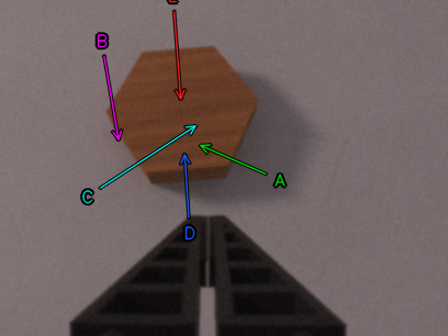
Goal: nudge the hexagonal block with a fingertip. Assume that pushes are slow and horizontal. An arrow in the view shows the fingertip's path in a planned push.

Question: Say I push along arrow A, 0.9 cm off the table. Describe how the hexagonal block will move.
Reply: It slides, and turns clockwise by about 15° (seen from above).
